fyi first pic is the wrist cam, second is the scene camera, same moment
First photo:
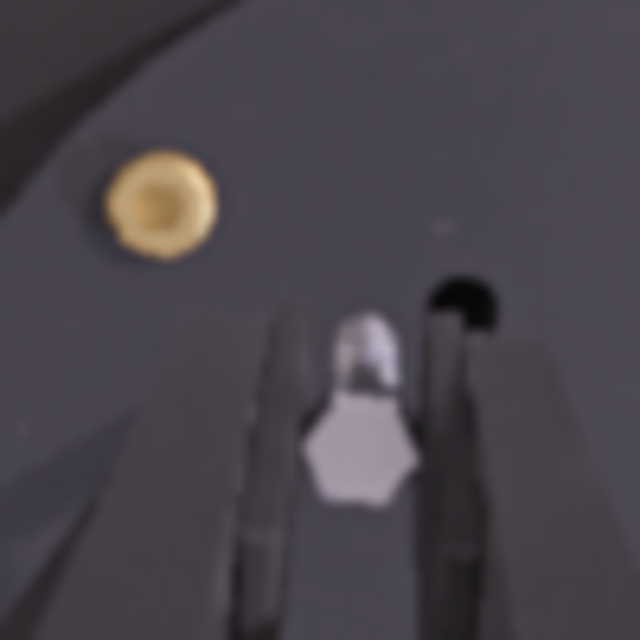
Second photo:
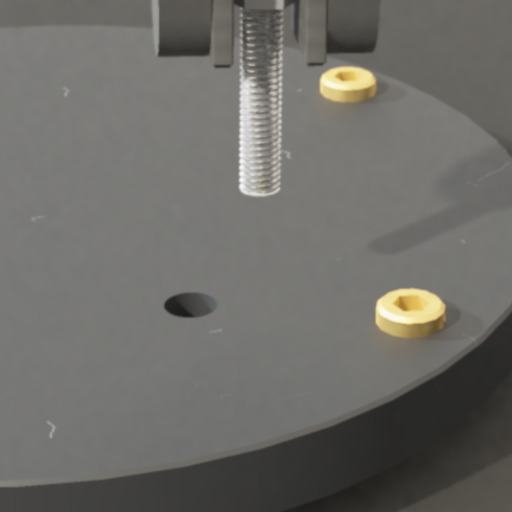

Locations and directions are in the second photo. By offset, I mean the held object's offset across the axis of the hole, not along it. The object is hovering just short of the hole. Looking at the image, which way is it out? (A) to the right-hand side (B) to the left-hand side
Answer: A
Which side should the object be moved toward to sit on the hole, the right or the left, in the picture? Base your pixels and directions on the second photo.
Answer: left
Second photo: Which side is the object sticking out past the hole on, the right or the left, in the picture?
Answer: right
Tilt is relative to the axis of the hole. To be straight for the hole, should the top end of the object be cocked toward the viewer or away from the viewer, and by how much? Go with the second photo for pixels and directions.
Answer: Toward the viewer, 2°
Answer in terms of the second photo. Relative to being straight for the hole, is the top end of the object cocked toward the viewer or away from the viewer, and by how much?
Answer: Away from the viewer, 2°
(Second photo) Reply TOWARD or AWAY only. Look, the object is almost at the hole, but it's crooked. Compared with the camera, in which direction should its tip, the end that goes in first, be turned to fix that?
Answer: AWAY
